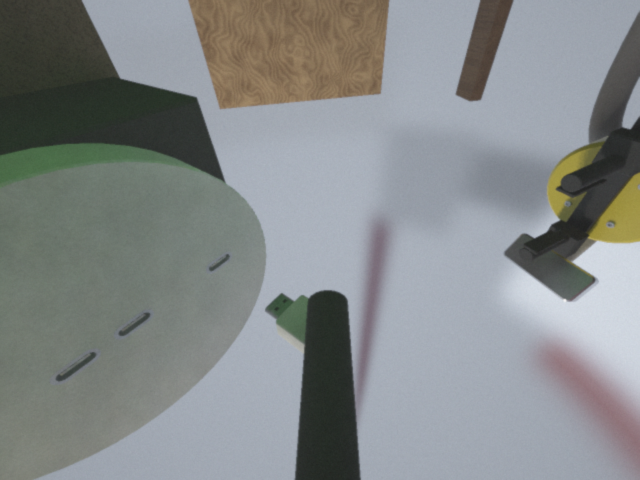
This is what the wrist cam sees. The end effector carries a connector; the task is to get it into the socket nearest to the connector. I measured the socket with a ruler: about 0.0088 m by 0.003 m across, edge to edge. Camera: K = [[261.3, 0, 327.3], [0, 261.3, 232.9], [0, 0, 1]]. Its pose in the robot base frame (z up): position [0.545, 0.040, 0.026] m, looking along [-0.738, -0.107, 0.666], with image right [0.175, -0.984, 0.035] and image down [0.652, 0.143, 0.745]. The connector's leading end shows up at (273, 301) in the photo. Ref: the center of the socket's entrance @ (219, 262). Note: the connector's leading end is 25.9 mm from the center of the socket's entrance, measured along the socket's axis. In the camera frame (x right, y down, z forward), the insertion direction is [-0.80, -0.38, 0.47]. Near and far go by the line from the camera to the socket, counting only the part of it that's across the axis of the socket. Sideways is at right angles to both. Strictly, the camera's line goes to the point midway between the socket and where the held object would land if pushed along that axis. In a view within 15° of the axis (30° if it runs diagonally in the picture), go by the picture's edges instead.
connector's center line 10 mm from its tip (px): (297, 318)
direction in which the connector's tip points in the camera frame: [-0.81, -0.39, 0.43]
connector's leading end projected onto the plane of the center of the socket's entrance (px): (224, 266)
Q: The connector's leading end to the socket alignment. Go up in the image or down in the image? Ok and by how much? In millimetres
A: 0 mm
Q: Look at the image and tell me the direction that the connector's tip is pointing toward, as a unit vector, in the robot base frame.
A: [-0.72, 0.70, -0.03]
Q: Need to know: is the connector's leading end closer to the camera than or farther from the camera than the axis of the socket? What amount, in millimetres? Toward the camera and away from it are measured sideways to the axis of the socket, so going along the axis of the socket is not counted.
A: farther, 3 mm
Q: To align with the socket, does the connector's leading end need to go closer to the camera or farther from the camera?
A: closer
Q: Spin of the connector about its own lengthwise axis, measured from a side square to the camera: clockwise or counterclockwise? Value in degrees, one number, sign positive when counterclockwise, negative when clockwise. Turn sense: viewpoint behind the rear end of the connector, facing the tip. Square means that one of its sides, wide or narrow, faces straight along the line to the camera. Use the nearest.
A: -24
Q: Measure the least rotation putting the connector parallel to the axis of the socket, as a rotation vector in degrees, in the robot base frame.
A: [1, 1, 1]
